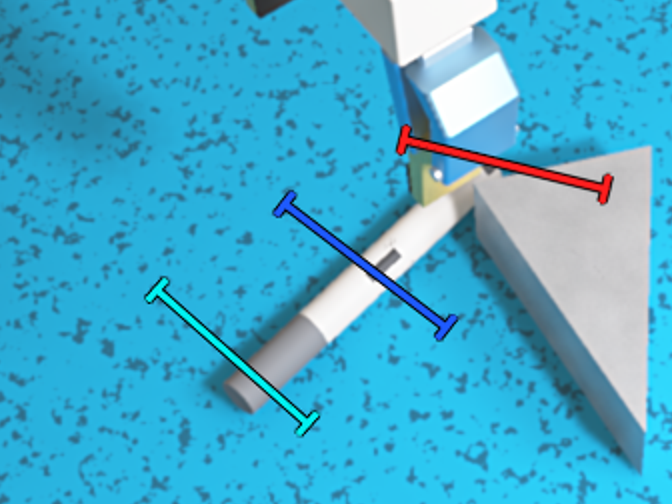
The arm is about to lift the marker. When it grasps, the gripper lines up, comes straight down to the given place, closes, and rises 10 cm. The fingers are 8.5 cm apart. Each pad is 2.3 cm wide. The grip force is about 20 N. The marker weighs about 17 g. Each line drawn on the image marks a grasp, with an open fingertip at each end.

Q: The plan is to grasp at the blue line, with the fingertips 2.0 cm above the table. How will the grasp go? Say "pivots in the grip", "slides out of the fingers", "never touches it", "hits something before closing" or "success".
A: never touches it
